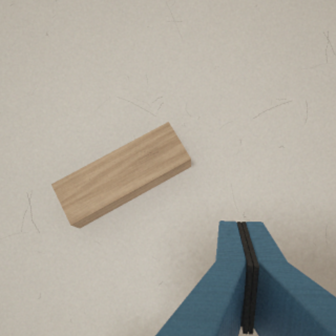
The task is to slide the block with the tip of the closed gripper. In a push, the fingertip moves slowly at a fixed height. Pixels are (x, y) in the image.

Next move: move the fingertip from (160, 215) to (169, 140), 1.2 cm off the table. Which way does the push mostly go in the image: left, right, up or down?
up

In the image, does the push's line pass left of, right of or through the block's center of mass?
Right of it

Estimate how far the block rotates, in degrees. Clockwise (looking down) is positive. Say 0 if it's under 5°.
-29
